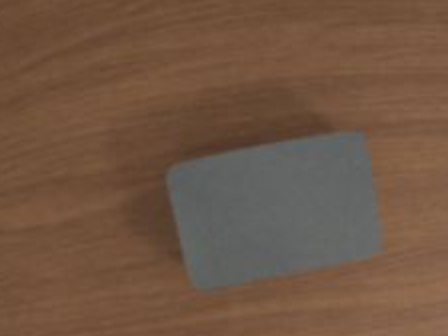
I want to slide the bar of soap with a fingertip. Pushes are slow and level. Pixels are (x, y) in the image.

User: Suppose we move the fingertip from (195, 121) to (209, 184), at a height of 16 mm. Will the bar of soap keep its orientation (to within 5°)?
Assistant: No
